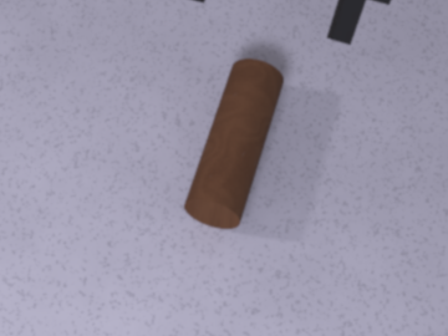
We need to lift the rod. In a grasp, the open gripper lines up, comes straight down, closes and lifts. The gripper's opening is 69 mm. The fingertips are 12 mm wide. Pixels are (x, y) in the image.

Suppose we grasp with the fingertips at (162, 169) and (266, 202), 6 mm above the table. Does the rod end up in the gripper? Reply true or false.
true
